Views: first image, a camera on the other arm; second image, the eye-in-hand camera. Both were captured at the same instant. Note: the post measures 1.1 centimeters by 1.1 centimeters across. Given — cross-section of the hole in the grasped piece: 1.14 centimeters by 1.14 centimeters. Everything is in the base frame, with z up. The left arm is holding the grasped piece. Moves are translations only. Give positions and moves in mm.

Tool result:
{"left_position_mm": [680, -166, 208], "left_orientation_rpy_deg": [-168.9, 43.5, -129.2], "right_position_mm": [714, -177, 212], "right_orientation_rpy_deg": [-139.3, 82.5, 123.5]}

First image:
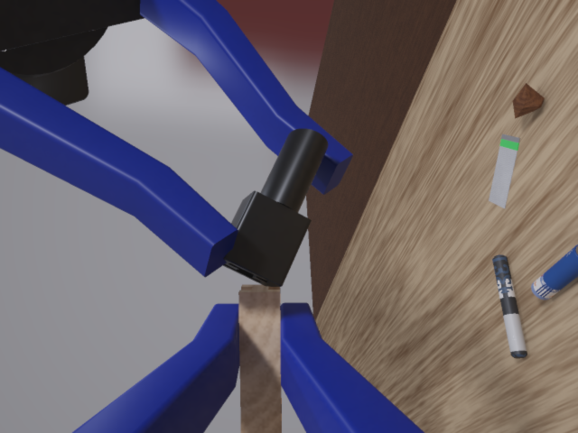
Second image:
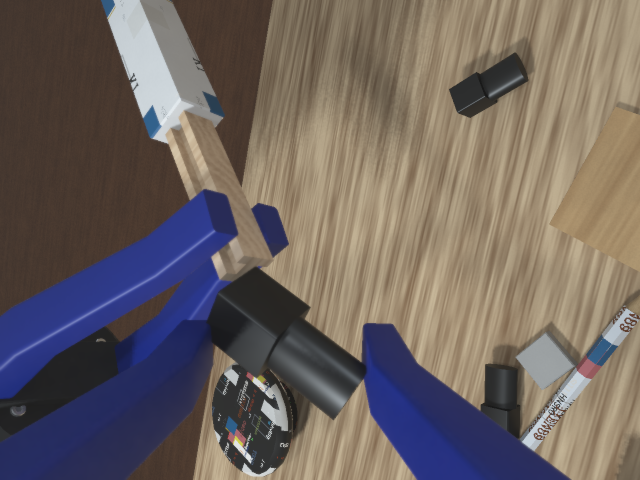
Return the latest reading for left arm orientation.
[-168.9, 43.5, -129.2]
